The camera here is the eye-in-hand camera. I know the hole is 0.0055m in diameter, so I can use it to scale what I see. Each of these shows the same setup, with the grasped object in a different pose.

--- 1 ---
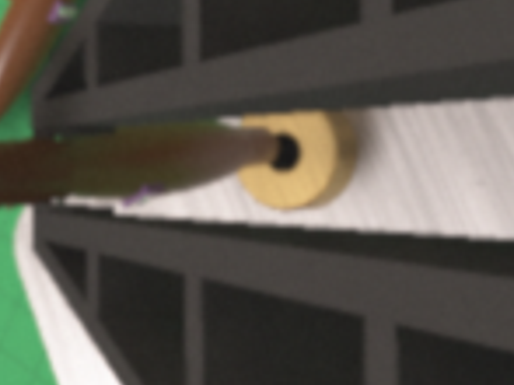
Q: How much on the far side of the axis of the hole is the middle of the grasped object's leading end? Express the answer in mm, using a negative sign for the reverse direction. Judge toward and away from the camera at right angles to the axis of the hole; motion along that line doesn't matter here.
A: -2

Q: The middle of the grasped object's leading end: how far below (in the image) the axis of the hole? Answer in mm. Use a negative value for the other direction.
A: -1

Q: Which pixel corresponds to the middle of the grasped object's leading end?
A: [261, 145]

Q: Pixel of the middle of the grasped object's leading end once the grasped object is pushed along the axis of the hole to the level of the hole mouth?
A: [298, 146]

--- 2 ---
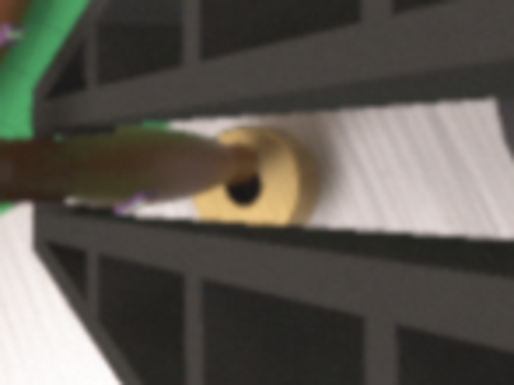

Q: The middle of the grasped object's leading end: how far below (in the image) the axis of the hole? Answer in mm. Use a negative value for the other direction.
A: -3

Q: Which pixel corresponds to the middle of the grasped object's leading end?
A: [240, 162]

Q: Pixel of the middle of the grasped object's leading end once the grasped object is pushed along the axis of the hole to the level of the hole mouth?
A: [243, 162]

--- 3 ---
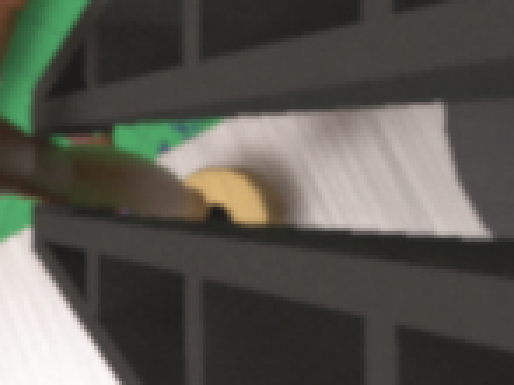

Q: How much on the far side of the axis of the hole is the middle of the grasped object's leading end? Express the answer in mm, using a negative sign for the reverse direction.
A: -2

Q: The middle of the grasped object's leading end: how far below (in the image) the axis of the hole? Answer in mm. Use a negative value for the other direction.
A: -2

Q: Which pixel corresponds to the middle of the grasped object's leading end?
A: [190, 206]

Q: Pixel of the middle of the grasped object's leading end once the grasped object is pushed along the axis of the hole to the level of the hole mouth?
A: [228, 204]

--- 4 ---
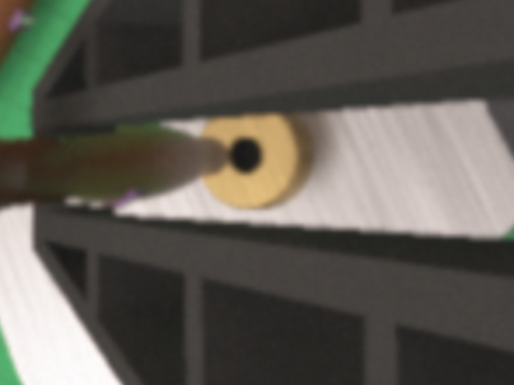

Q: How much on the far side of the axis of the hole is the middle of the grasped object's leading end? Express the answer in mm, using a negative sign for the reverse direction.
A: -3

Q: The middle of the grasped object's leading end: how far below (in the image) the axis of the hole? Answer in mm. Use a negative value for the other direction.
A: 0

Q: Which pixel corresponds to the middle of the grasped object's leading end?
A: [210, 156]

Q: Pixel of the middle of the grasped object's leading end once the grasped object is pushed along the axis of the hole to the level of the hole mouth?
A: [267, 156]

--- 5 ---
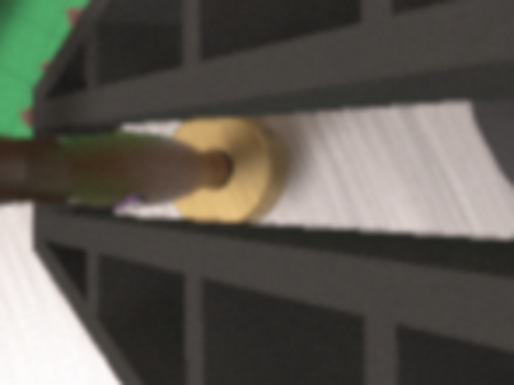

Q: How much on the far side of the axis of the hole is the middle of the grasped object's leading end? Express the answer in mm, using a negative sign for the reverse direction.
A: 0

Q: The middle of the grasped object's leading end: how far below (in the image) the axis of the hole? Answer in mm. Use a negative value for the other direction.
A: 0

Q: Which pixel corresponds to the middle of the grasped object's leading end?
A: [211, 169]

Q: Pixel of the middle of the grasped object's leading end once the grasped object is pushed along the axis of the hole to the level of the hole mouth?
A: [214, 169]

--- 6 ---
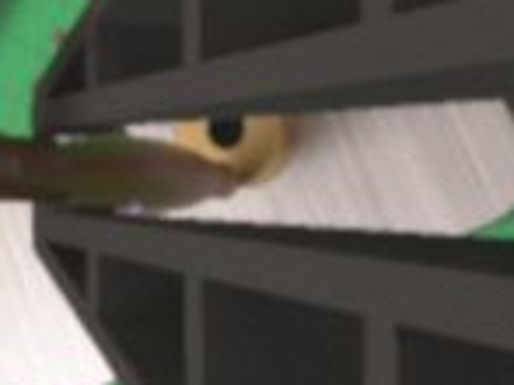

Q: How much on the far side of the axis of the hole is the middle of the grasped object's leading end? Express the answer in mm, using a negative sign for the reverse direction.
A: -1

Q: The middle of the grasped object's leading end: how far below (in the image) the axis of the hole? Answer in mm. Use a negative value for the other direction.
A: 7

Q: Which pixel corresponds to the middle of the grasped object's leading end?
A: [222, 180]

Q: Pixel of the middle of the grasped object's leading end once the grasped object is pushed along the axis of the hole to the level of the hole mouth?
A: [228, 180]
